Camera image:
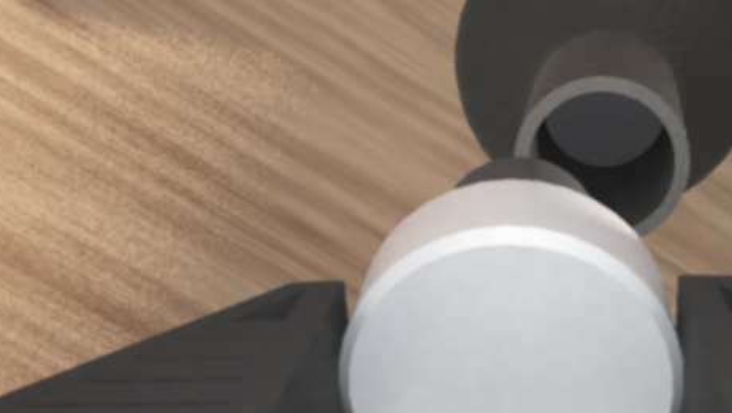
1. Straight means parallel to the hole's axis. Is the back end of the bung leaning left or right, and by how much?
Right, 4.0°
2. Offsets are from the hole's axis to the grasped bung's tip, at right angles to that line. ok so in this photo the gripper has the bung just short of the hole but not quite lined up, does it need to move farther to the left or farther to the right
farther to the right
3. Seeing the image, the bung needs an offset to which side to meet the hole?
The right
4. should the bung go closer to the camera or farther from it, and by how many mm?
farther from the camera, 2.6 mm
